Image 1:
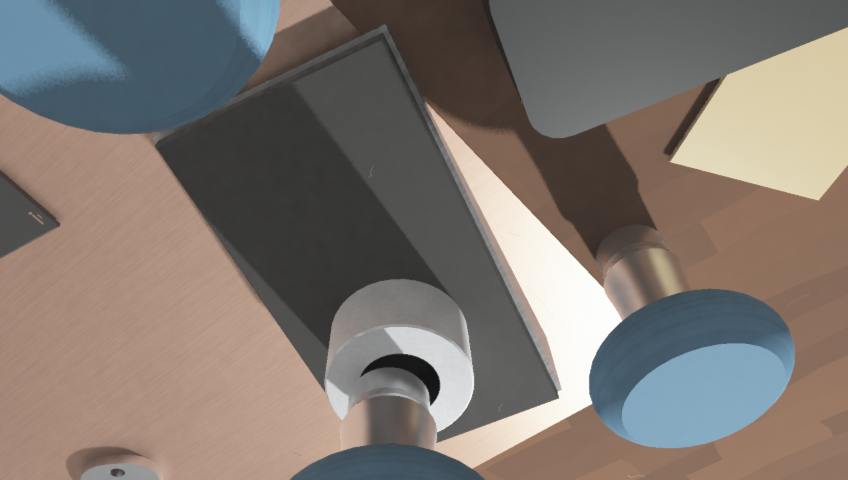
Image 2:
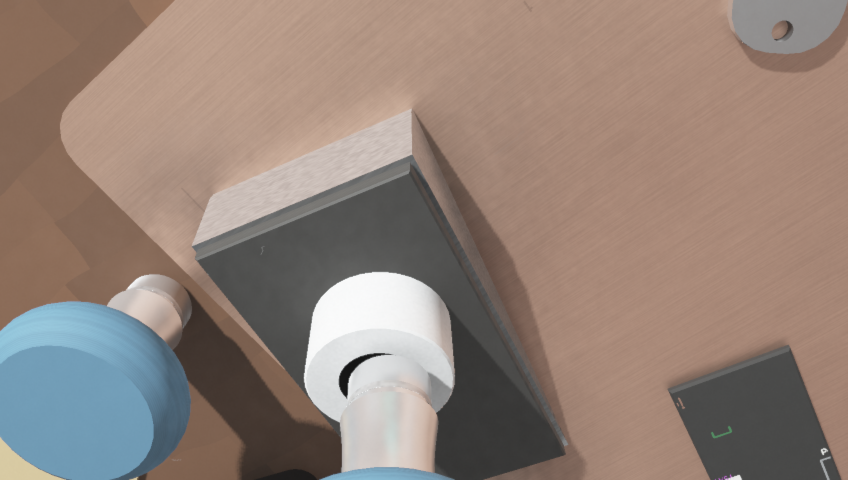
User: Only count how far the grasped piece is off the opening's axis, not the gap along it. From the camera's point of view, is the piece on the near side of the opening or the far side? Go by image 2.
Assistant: The near side.
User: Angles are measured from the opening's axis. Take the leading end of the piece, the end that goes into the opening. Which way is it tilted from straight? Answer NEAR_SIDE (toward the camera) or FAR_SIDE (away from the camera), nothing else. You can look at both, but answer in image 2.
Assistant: NEAR_SIDE
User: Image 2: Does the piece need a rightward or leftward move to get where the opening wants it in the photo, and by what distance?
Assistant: Leftward, 2.0 mm
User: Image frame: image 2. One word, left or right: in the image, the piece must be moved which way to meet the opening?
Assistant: left
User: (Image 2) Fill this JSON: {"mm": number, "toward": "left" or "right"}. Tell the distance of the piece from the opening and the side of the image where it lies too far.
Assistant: {"mm": 2.0, "toward": "right"}
